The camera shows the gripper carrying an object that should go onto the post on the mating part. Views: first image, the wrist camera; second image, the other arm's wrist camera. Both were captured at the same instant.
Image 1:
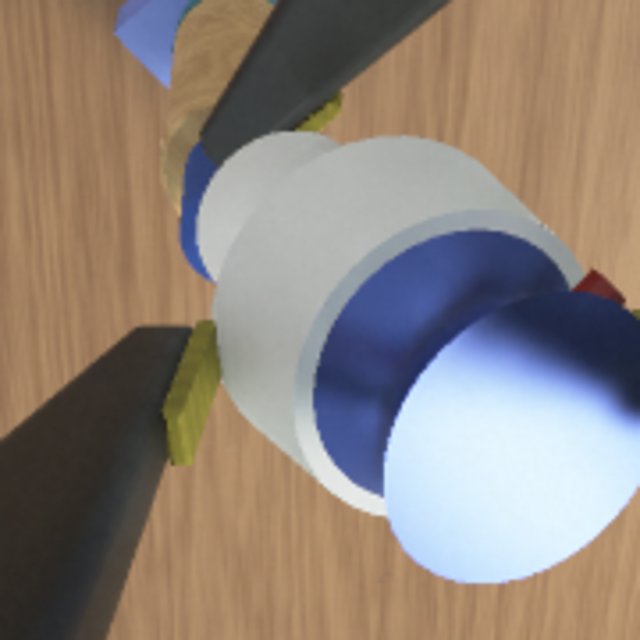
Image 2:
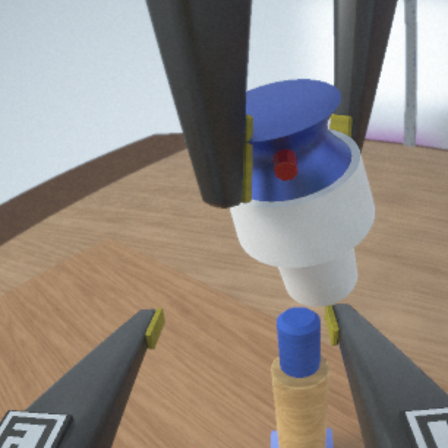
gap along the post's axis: 23.8 mm
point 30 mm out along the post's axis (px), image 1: (239, 355)

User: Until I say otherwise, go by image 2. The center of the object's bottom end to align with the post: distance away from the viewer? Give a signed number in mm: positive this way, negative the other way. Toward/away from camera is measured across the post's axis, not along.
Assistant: 12.8

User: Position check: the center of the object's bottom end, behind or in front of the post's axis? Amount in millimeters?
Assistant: in front, 12.8 mm
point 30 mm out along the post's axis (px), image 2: (294, 238)

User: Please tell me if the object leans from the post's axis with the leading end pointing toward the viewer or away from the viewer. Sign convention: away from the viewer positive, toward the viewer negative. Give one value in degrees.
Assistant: 18

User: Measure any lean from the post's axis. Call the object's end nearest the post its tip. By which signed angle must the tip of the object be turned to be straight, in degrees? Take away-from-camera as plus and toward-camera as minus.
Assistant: -18°
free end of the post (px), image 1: (239, 242)
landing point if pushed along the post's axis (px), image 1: (280, 143)
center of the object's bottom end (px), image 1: (286, 220)
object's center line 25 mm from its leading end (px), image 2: (303, 212)

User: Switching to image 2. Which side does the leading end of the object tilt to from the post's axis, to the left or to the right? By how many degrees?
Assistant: right, 10 degrees

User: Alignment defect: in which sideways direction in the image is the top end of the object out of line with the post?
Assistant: Left
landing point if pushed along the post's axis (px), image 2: (320, 340)
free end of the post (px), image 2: (298, 316)
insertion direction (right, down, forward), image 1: [-0.16, -0.50, 0.85]
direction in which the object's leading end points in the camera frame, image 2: [0.27, 0.56, 0.79]
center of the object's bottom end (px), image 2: (321, 277)

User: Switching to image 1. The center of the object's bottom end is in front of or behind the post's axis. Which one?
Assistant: in front

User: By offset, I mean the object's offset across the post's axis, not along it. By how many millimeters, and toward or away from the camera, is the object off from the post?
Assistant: 13.6 mm toward the camera.

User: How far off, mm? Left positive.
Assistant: -5.8 mm

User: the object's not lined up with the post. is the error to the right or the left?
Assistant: to the right
